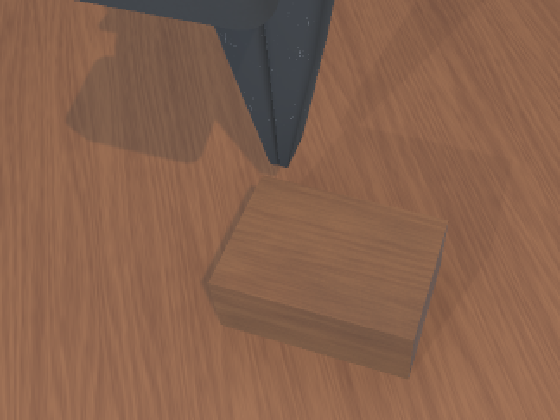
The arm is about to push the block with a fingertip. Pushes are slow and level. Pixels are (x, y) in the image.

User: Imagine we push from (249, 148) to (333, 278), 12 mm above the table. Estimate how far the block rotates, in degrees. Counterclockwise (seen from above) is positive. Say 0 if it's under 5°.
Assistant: 15
